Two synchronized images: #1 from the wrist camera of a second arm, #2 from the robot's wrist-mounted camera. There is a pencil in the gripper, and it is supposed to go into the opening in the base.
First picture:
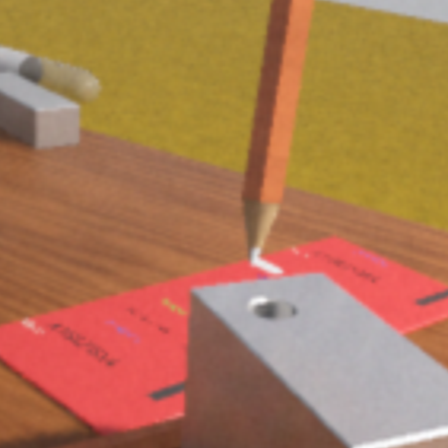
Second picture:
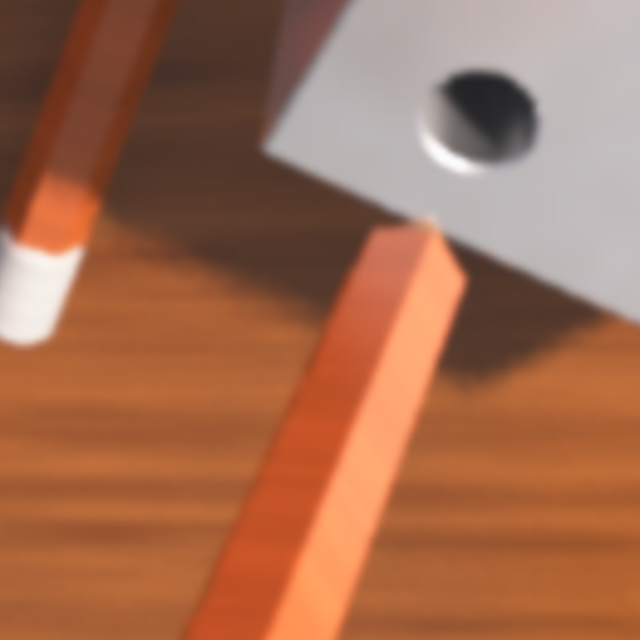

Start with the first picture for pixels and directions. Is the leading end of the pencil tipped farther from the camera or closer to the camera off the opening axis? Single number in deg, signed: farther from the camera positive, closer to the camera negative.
-15.6
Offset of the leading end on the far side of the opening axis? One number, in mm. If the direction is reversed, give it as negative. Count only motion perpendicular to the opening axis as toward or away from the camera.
-0.7
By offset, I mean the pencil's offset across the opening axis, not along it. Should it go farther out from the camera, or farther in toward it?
Farther out from the camera, 0.7 mm.
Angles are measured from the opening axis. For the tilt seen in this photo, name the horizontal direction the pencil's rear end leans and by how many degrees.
Right, 4.1°
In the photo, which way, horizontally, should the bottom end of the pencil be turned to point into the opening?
Right
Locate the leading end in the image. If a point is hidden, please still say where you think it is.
[251, 264]
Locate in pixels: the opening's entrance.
[272, 308]
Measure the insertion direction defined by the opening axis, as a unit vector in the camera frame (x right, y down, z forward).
[-0.09, 0.89, 0.46]
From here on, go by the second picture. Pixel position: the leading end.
[429, 220]
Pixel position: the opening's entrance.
[480, 121]
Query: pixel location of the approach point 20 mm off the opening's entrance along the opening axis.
[471, 268]
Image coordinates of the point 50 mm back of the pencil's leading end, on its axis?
[319, 487]
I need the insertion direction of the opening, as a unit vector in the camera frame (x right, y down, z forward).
[0.17, -0.48, 0.86]
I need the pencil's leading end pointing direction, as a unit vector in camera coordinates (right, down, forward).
[0.27, -0.23, 0.93]
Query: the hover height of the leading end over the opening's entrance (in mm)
9.4 mm
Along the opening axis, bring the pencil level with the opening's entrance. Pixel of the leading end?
[435, 153]
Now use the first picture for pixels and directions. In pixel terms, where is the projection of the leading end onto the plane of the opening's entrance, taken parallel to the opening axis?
[247, 308]
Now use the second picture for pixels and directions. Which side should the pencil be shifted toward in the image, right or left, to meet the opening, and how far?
Right, 3.5 mm
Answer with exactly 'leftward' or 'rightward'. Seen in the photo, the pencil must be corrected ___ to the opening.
rightward
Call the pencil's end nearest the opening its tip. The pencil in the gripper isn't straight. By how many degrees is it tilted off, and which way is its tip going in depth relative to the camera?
14.9°, tip away from the camera
